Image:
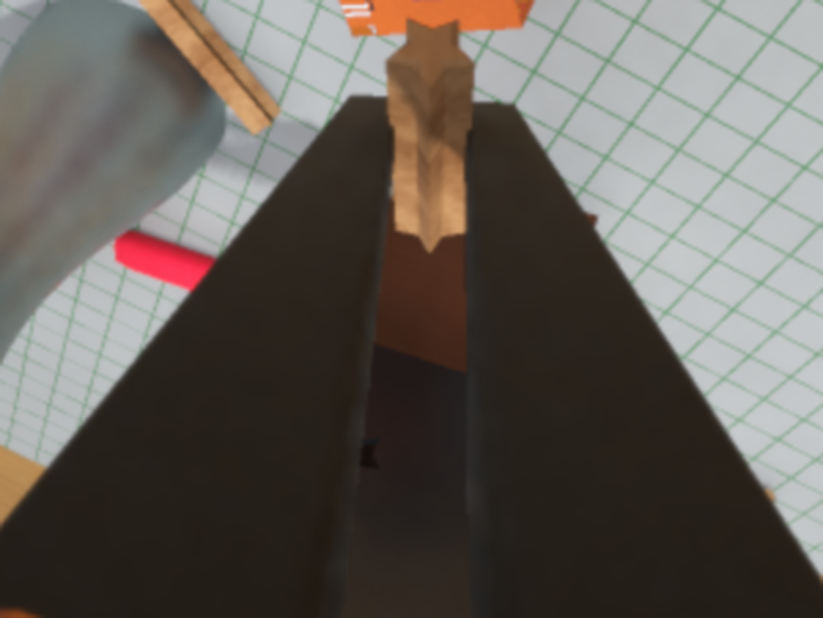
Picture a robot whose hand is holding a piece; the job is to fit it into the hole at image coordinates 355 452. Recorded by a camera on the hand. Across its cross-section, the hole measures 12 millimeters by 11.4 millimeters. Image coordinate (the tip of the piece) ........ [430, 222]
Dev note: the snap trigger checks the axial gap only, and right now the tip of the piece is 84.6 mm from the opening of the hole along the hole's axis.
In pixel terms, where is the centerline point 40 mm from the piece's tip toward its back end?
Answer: [431, 88]
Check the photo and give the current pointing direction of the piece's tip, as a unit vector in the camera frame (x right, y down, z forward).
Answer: [-0.04, 0.44, 0.90]
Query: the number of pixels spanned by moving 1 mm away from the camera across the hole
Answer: 4.2
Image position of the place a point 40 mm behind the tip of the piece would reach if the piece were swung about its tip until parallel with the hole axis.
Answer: [462, 13]
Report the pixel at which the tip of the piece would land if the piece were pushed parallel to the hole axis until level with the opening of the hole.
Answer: [388, 500]
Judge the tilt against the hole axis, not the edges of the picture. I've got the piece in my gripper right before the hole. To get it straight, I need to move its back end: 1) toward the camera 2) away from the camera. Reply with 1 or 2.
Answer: 2
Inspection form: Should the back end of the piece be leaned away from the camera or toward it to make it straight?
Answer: The back end should be leaned 18° away from the camera.
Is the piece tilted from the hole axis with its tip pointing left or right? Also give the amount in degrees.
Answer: right, 4°
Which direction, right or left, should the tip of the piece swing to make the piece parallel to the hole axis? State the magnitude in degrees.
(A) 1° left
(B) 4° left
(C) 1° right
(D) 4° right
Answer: B
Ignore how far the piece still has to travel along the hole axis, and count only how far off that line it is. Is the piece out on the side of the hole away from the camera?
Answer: No
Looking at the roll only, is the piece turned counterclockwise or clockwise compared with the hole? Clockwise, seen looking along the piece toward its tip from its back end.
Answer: counterclockwise
